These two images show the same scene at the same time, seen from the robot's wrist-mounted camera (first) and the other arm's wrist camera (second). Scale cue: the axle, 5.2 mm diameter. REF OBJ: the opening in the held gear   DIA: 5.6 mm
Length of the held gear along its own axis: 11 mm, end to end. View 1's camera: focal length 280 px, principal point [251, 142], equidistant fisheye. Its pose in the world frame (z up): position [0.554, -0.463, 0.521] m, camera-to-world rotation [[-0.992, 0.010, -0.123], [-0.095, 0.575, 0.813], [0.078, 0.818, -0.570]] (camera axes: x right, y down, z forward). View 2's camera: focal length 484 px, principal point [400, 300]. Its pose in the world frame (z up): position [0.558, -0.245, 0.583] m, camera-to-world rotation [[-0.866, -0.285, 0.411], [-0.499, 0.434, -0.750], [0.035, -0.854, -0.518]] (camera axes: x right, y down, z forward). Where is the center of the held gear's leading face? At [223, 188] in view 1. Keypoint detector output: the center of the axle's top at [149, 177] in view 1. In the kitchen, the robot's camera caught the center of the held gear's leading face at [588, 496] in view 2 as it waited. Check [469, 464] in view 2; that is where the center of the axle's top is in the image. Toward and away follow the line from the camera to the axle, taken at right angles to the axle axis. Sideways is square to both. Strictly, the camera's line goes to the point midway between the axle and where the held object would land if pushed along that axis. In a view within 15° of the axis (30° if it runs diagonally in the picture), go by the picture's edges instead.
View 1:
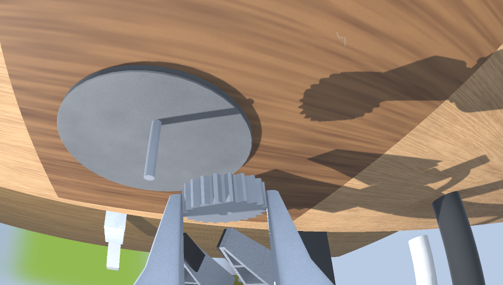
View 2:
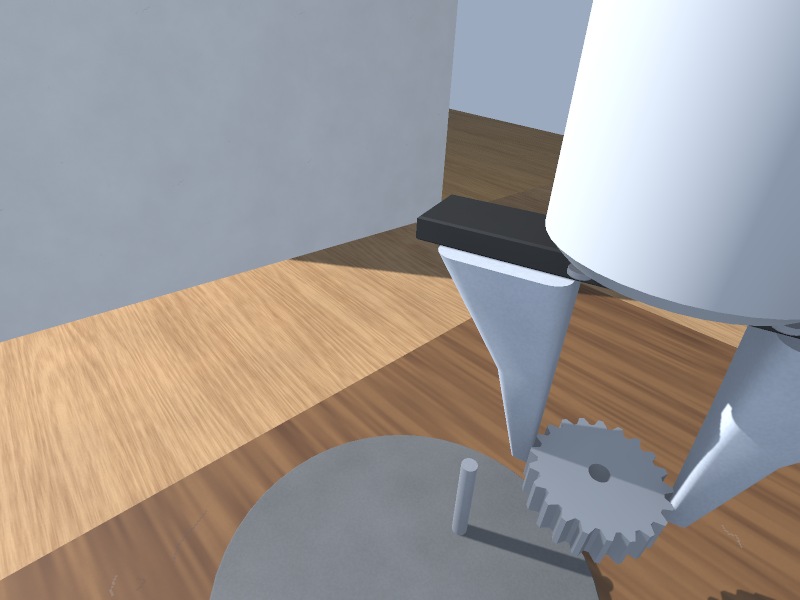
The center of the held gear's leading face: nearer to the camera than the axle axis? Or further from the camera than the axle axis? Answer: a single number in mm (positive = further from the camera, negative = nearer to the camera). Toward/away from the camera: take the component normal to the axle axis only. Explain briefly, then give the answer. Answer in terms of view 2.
View 2: leading end at [588, 496], axle at [469, 464]
View 1: leading end at [223, 188], axle at [149, 177]
Let g be the gap along the axis, d the offset away from view 2's camera, and s the offset to the right in view 2
s ≈ 34.6 mm
In view 2 it looks -1.3 mm out along the axis: 0.66 g + 0.74 d - 0.12 s = -1.3
In view 1 it looks 0.8 mm out along the axis: 0.89 g - 0.42 d - 0.17 s = 0.8
Solving: g = 6.6 mm, d = -2.0 mm
=> -2.0
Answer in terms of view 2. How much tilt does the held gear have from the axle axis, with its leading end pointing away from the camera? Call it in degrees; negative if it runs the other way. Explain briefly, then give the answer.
If it were straight, the held gear would be seen about 42° from end-on
It's seen about 36° from end-on
Its tail end leans 42 - 36 = 6° nearer to the camera, so its leading end points further from the camera
=> 6
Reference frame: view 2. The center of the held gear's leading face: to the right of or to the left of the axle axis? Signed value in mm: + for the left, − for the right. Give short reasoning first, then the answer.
Leading end at [588, 496], axle at [469, 464]
Gap along the axis ≈ 6.6 mm
Pushed straight on, it lands at [583, 511]
Its miss has a component of 121.7 px to the right
Scale that way ≈ 3.51 px/mm
Offset = 121.7 / 3.51 = 34.7 mm
=> -34.7
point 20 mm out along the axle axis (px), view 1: [145, 218]
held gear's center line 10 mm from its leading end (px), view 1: [224, 210]
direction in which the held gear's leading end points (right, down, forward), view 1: [-0.11, -0.87, 0.48]
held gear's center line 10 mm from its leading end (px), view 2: [597, 476]
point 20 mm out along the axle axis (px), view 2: [477, 418]
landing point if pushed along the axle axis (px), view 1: [222, 175]
